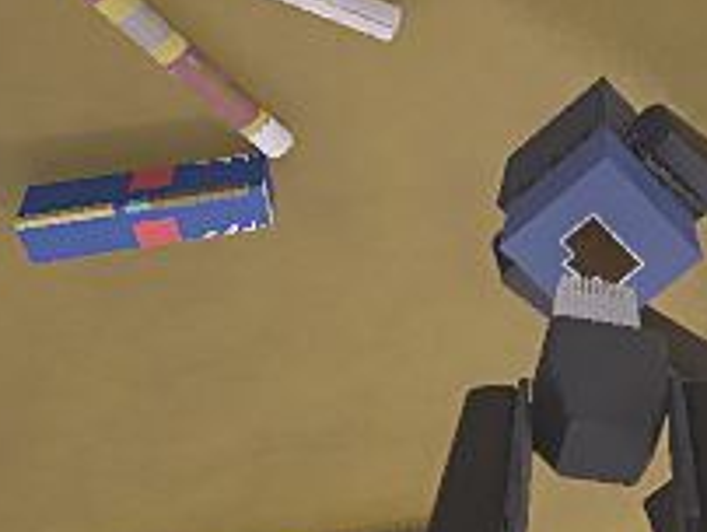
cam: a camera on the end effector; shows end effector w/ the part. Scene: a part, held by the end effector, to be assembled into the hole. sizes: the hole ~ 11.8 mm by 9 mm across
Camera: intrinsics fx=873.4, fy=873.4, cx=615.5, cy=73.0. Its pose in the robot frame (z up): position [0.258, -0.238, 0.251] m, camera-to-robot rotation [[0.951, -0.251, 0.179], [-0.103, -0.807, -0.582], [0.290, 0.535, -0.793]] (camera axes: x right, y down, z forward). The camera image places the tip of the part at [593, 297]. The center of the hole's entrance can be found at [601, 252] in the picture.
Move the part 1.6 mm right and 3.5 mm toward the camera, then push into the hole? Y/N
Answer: No. Swing the part's rear end 5 degrees toward the camera, pivoting on its tip. Turn it 35 degrees clockwise, as seen from its rear end. Then make that move, and push it straight in.
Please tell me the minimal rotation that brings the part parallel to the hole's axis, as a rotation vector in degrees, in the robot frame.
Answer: [-5, -1, -1]
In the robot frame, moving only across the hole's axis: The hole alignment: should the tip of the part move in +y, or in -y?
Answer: +y
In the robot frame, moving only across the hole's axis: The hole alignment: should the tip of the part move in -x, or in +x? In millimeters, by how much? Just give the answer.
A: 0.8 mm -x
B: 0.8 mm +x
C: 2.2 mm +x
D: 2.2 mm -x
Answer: C
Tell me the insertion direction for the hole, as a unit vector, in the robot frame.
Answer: [0.21, -0.34, -0.92]
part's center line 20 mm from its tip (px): [599, 385]
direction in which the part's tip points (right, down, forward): [-0.07, -0.35, 0.93]
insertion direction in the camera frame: [-0.03, -0.27, 0.96]
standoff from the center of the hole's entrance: 8.2 mm
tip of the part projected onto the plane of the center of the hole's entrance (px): [592, 272]
